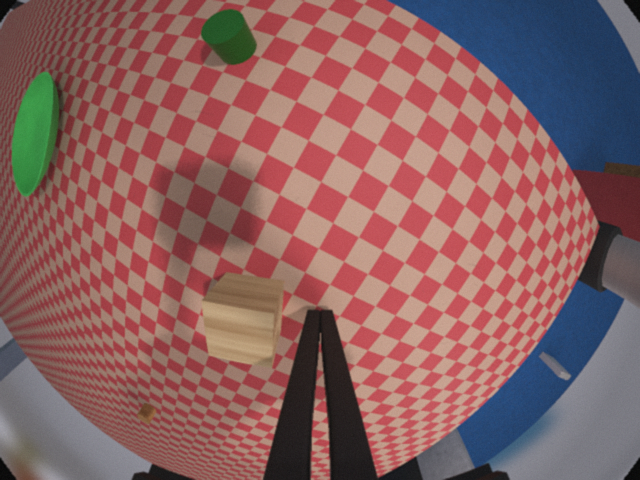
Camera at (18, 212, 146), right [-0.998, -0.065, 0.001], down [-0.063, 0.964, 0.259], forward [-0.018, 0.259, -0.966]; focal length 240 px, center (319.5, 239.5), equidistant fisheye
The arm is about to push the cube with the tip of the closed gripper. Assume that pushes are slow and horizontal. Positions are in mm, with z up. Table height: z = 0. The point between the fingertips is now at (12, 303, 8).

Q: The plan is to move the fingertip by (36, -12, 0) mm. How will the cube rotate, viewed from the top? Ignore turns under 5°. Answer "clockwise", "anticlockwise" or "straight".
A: anticlockwise

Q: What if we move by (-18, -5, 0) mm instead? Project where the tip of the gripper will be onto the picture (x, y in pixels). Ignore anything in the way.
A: (347, 312)
